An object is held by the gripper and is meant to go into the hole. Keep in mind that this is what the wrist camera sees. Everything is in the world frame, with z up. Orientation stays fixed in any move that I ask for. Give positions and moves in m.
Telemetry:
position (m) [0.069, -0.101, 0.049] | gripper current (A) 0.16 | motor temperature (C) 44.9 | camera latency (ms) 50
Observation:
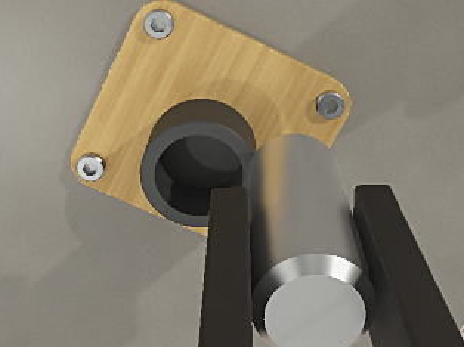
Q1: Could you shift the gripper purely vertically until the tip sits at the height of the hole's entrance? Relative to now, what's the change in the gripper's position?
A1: [0.000, 0.000, -0.004]
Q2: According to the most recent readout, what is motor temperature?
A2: 44.9 C
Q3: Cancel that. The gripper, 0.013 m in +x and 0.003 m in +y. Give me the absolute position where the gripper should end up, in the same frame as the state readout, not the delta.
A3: [0.082, -0.098, 0.049]
